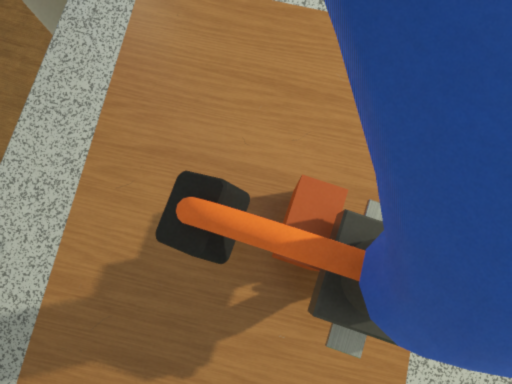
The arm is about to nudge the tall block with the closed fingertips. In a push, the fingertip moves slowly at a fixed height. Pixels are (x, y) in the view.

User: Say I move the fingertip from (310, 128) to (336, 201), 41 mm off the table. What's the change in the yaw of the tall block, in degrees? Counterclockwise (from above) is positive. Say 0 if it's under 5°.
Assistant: -16

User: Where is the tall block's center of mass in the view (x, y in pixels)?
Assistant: (306, 226)
